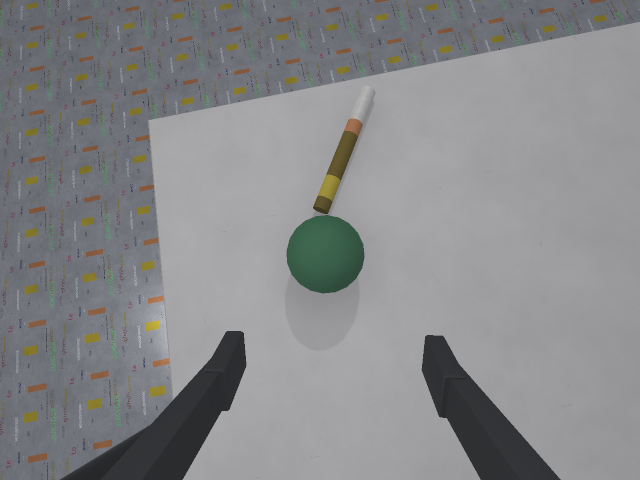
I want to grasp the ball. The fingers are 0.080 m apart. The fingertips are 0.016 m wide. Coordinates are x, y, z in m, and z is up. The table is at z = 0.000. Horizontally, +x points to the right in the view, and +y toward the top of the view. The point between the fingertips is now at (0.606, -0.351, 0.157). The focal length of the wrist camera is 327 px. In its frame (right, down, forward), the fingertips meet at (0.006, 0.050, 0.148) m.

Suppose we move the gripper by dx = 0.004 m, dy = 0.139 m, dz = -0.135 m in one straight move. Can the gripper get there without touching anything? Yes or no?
Yes
